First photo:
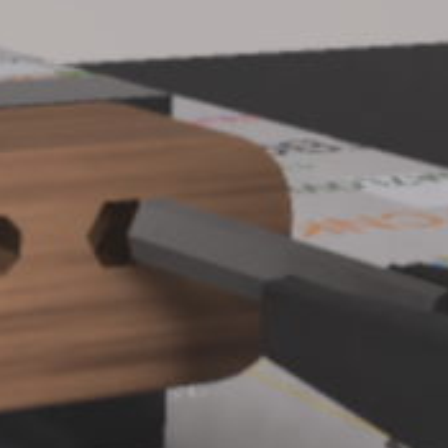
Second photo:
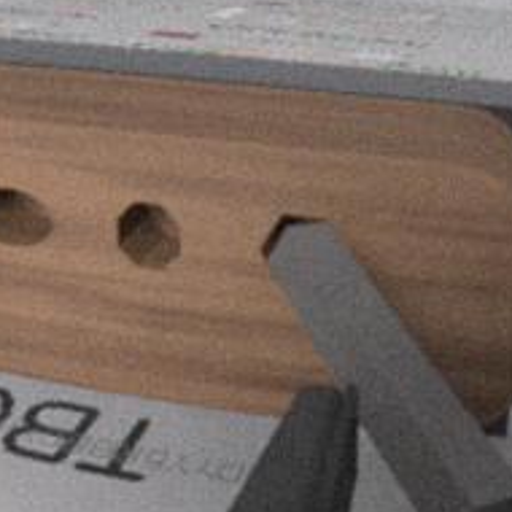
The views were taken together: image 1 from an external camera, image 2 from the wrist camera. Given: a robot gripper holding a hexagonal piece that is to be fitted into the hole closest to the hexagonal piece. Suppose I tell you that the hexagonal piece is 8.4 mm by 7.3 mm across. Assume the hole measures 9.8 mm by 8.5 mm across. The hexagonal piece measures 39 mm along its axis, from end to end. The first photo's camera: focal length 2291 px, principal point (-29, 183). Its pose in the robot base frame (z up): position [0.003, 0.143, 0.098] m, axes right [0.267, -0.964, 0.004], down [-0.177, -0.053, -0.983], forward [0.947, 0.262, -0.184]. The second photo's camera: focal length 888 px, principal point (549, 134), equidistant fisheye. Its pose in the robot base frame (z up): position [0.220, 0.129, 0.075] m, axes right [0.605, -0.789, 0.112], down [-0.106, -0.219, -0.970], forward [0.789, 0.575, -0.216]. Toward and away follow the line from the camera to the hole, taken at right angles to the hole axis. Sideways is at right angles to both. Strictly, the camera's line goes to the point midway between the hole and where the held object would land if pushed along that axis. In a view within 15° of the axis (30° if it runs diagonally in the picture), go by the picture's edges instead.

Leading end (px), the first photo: (145, 227)
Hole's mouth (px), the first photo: (120, 233)
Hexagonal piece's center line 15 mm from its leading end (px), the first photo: (254, 263)
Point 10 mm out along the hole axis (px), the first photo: (162, 249)
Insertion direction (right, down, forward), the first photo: [-0.44, -0.17, 0.88]
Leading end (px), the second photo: (306, 256)
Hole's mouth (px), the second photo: (303, 254)
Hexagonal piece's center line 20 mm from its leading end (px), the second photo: (385, 377)
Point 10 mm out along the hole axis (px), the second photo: (284, 291)
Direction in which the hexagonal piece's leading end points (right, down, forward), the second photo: [-0.53, -0.41, 0.74]
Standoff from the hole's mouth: 4.2 mm
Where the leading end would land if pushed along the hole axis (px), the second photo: (313, 241)
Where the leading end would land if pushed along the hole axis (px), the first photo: (128, 220)

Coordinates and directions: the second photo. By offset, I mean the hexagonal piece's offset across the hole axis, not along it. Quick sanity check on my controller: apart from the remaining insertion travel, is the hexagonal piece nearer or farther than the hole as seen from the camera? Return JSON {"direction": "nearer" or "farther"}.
{"direction": "nearer"}

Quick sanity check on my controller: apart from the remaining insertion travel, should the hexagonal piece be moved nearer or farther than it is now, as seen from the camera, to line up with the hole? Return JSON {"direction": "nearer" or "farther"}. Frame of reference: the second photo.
{"direction": "farther"}

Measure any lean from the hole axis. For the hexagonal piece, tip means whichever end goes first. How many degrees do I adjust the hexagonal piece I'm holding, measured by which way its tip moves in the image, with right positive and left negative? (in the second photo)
31.6°

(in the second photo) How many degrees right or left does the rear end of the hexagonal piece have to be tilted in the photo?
31.6° left.
